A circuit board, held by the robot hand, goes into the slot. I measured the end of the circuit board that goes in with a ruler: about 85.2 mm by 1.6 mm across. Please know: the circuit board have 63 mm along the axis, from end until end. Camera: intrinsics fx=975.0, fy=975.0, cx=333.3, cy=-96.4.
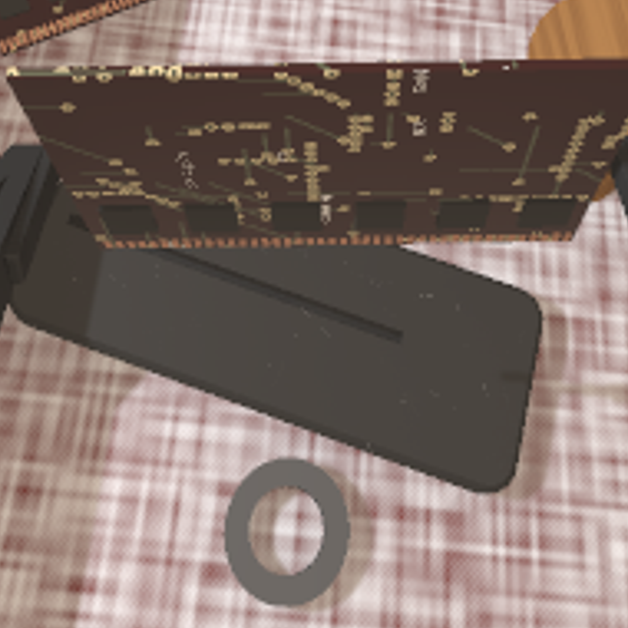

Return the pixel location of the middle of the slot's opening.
(233, 277)

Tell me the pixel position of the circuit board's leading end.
(335, 241)

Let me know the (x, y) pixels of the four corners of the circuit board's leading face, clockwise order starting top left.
(112, 240), (558, 232), (560, 241), (111, 249)

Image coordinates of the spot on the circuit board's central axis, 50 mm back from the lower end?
(333, 114)

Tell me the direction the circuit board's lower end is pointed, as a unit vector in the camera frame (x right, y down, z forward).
[0.01, 0.63, 0.78]

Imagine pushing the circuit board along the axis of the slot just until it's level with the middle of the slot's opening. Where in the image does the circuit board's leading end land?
(306, 315)

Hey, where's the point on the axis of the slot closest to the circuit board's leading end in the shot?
(238, 191)

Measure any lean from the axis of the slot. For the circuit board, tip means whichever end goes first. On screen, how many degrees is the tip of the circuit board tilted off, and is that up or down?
5.5°, down

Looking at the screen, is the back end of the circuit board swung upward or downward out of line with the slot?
upward

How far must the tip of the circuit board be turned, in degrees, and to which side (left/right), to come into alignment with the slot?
6.1 degrees, left

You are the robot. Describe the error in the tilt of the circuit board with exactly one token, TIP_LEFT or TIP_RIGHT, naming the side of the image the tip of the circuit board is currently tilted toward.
TIP_RIGHT

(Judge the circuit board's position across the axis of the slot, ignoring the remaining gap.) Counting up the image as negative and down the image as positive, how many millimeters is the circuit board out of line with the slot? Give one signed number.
+8.5 mm

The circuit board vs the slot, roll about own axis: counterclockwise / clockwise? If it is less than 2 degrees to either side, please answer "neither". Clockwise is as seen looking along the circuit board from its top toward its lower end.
counterclockwise

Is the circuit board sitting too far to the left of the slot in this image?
No

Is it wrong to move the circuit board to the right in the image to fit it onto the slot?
Yes

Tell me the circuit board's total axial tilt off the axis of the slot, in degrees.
8.2 degrees
